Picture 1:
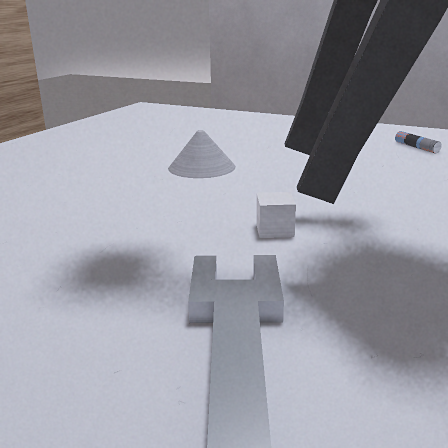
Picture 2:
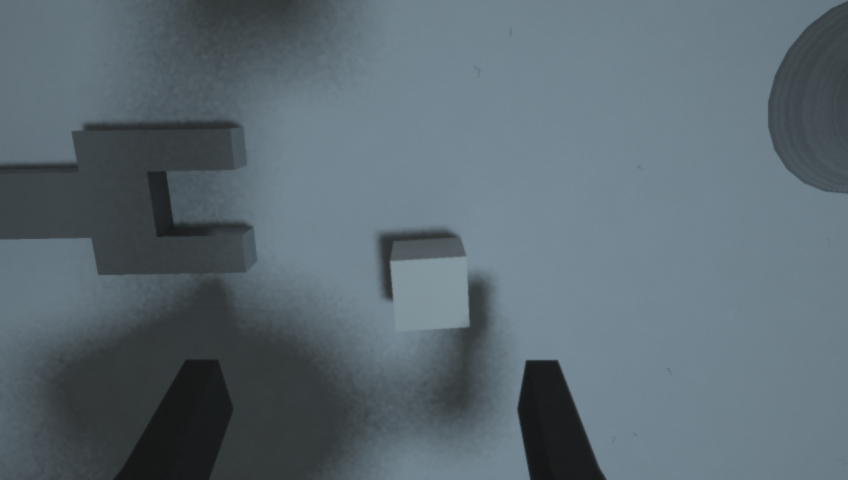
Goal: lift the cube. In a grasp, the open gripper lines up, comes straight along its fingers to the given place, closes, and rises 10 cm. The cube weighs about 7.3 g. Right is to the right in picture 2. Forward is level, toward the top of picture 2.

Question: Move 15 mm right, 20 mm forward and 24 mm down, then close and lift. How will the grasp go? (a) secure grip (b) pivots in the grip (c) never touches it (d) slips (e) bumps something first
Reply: a
